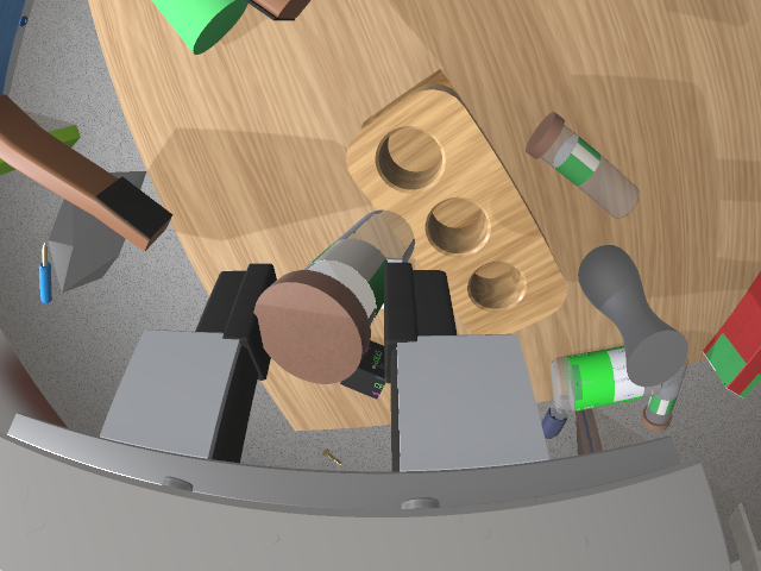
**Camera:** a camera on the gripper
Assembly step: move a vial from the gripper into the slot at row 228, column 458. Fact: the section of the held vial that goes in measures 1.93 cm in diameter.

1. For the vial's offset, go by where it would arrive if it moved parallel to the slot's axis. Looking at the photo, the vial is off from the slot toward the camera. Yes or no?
Yes

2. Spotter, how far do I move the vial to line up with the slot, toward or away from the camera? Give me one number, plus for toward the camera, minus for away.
-1 mm

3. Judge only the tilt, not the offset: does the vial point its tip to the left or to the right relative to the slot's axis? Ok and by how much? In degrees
8.2 degrees right

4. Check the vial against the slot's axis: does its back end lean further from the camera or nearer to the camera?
nearer

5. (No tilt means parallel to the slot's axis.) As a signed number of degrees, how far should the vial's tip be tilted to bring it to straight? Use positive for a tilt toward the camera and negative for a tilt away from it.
+5.2°

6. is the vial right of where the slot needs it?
no

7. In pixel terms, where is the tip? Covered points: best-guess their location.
(385, 238)

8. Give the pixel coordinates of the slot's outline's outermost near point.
(462, 200)

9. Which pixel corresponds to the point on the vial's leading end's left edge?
(359, 234)

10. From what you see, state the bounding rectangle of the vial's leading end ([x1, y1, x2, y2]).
[359, 212, 412, 264]

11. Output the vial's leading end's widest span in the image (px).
55

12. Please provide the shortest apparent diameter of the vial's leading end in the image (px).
50

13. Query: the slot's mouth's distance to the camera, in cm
13.6 cm

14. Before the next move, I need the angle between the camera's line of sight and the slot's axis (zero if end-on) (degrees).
24.2

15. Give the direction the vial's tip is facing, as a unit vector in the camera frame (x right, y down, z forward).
[0.28, -0.44, 0.85]

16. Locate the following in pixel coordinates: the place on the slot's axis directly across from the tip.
(459, 252)

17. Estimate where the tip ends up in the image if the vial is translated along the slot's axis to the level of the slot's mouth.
(392, 216)
